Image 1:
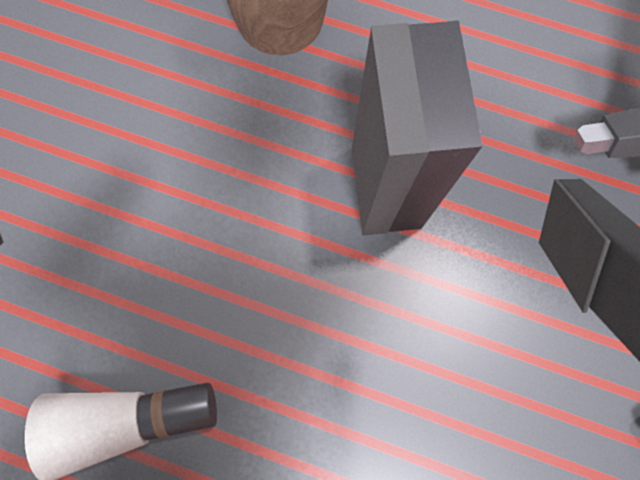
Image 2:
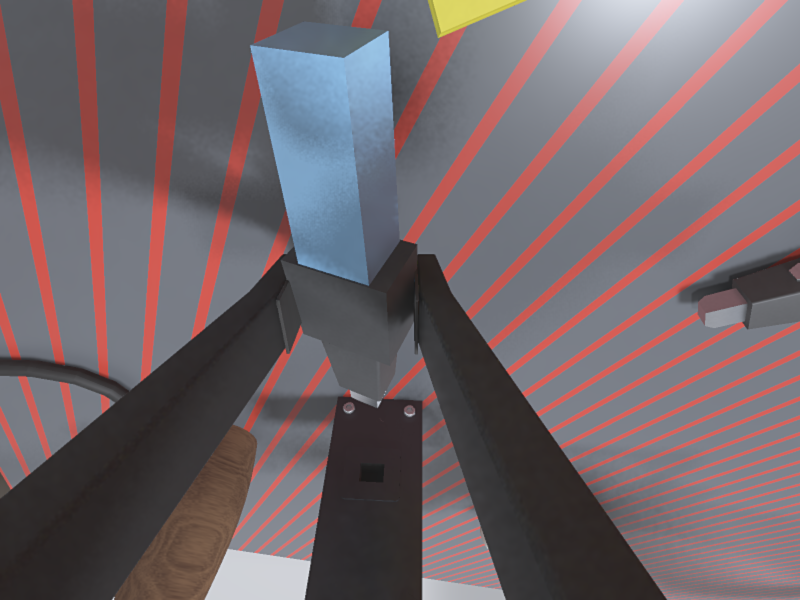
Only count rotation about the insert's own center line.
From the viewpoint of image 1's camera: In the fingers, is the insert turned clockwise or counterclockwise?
counterclockwise
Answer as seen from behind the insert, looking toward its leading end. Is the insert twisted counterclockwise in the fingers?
no
